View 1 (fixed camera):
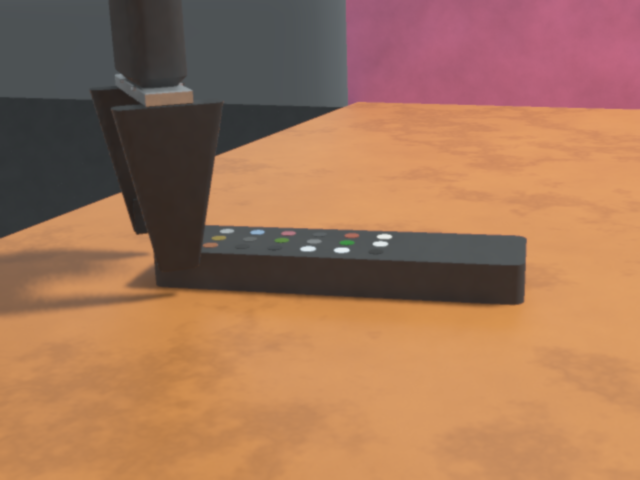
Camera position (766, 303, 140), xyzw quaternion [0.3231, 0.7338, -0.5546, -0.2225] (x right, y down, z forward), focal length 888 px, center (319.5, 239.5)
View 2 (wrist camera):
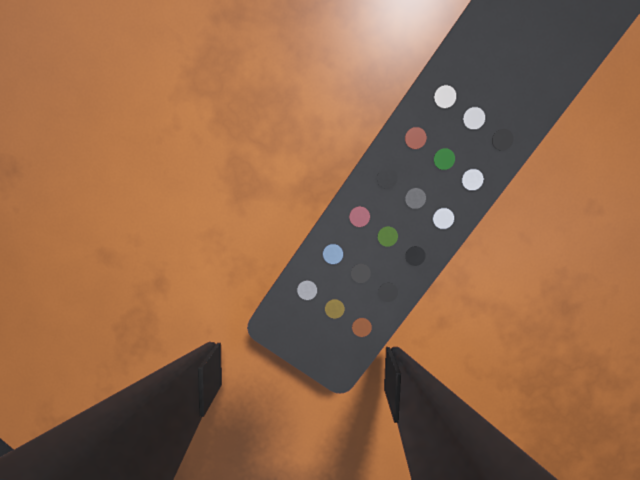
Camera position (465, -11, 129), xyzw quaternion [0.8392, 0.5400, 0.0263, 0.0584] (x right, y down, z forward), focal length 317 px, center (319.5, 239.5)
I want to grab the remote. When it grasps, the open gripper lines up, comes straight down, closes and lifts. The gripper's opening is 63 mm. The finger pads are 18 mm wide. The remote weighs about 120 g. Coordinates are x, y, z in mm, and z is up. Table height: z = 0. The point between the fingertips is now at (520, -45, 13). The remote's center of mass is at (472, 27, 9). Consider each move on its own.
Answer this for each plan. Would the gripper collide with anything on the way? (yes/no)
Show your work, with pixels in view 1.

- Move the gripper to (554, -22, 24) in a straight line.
Path of the gripper's tip: (164, 249) to (132, 254)
Height above the table: 13 mm to 24 mm
Nothing is in the way.
Answer: no

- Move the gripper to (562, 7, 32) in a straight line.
Path of the gripper's tip: (164, 249) to (154, 253)
Height above the table: 13 mm to 32 mm
Nothing is in the way.
Answer: no
